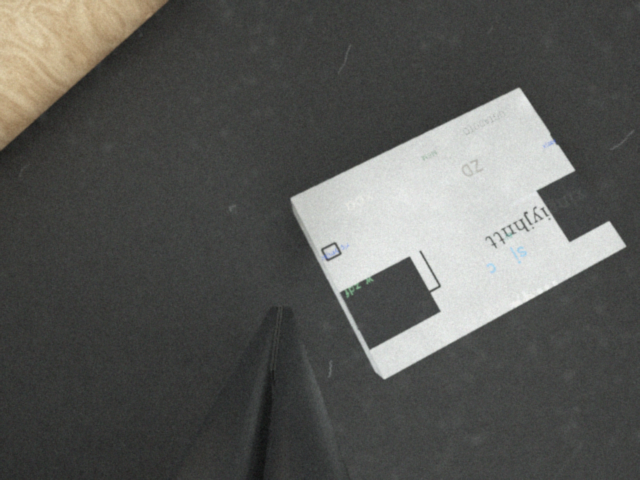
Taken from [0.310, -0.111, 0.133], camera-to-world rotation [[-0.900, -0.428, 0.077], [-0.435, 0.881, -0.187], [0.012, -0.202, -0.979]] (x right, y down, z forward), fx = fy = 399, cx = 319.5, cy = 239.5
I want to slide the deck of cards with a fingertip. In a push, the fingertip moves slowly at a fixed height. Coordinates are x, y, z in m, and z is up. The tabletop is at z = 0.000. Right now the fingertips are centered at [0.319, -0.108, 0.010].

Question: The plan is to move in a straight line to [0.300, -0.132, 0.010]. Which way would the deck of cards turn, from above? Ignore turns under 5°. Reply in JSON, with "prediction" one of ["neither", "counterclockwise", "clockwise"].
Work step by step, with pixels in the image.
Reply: The push goes from [281, 318] to [371, 271].
In the image, it goes mostly right.
The center of mass is at [448, 228].
The push's line passes through the center of mass.
Pushing right, through the center of mass, slides it with almost no turn.
Answer: {"prediction": "neither"}
